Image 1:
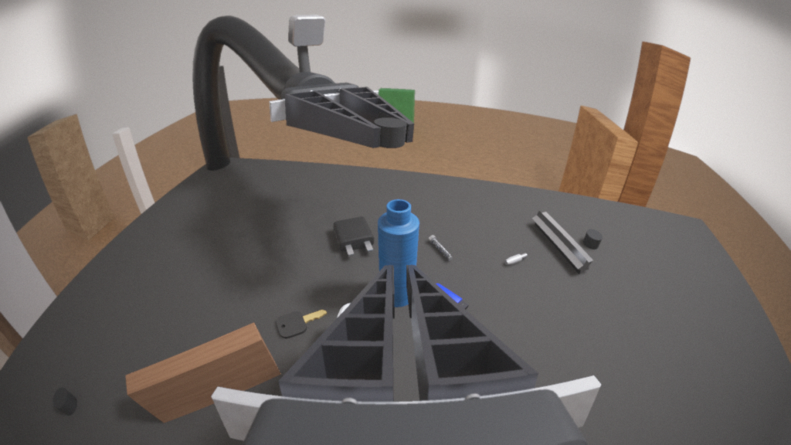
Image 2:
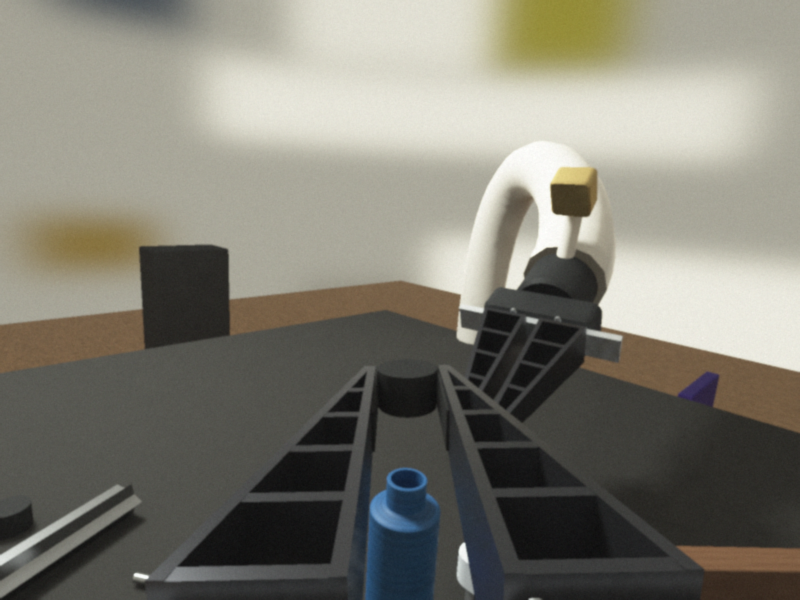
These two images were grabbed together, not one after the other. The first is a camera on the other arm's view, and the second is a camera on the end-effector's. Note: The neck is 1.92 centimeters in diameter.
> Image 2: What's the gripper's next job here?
Tilt the held lid's top 4° right, pivoting on its bottom. Move the held lid 2 mm right and 19 mm to the far side. Then push it straight on.
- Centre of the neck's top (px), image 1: (398, 205)
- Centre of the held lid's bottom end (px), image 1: (388, 142)
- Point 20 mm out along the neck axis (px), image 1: (399, 183)
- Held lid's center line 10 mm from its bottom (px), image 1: (389, 130)
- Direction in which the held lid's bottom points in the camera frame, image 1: [-0.08, 0.81, 0.57]
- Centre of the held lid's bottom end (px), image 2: (407, 405)
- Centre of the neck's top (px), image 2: (407, 478)
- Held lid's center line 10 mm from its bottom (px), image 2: (407, 383)
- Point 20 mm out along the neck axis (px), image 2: (409, 440)
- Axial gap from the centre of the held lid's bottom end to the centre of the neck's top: 46 mm
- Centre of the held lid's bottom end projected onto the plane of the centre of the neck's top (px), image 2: (401, 503)
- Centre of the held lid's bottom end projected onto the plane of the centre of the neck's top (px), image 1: (388, 194)
